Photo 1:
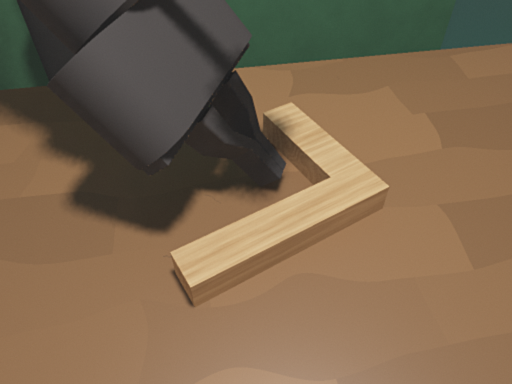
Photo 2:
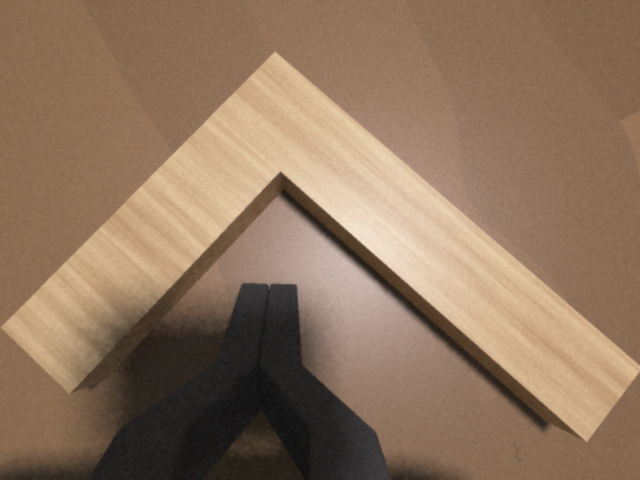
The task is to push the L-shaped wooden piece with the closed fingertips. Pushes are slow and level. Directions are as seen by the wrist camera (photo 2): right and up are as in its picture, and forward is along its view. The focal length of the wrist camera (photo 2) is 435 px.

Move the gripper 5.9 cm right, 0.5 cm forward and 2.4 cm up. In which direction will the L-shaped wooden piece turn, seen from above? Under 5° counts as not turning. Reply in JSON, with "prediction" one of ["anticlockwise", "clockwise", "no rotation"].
{"prediction": "anticlockwise"}

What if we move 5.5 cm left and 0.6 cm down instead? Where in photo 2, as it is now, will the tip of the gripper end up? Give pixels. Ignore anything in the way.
(73, 331)

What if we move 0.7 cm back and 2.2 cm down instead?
(266, 394)

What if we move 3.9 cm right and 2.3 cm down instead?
(409, 391)

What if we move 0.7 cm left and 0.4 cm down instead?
(243, 321)
